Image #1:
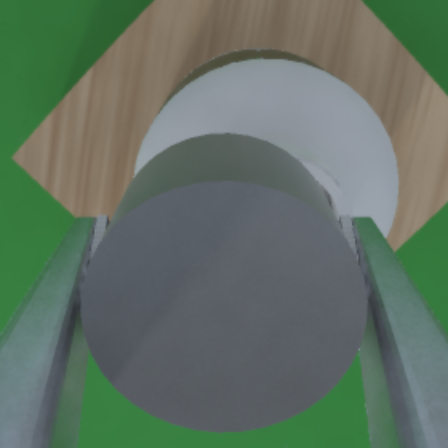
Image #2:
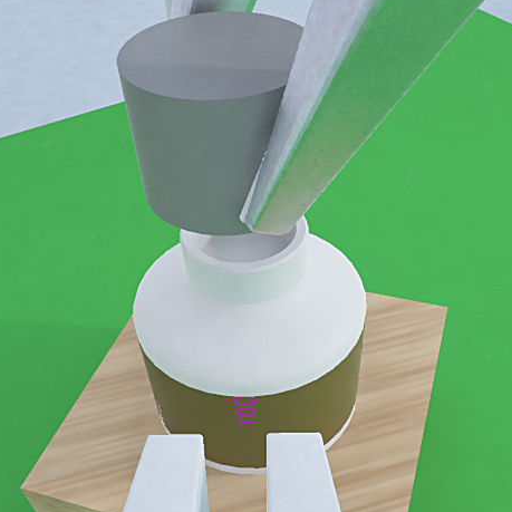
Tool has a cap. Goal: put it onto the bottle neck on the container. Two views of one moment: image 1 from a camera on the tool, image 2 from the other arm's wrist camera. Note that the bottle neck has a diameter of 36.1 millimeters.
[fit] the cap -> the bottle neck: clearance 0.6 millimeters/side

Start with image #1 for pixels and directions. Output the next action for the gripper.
Shift the cap 11 mm to the right and 9 mm away from the viewer. Then push it straight on.
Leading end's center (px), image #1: (224, 240)
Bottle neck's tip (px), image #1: (275, 230)
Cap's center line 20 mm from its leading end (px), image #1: (224, 287)
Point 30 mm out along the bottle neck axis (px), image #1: (288, 288)
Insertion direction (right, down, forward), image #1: [0.00, -0.24, 0.97]
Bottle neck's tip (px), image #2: (243, 228)
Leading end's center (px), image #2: (231, 183)
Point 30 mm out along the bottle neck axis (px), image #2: (235, 129)
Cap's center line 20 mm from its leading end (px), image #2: (223, 102)
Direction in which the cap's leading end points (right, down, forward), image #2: [0.03, 0.66, 0.75]
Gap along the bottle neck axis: 24 mm
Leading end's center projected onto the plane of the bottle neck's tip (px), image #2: (238, 260)
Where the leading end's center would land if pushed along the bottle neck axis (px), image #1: (224, 201)

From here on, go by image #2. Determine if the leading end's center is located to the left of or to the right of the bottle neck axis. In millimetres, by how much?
Left, 2 mm

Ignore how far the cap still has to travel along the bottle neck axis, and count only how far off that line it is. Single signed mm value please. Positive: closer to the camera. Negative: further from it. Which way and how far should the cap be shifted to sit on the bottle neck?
-13

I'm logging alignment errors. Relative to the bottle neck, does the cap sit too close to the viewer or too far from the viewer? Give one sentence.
It sits too close to the viewer.
